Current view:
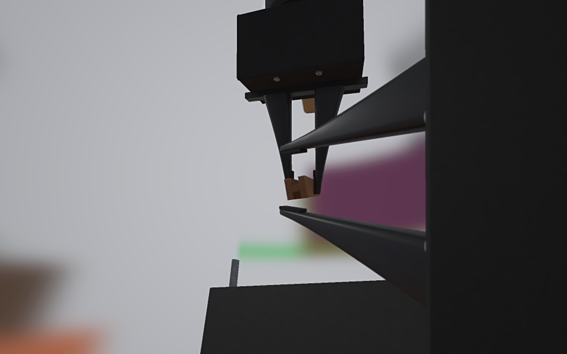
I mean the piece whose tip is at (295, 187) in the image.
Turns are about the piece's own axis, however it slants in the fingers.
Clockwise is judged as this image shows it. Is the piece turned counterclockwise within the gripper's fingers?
Yes
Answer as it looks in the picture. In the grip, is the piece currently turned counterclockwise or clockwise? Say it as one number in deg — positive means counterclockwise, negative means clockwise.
10
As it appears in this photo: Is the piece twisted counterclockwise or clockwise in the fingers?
Counterclockwise
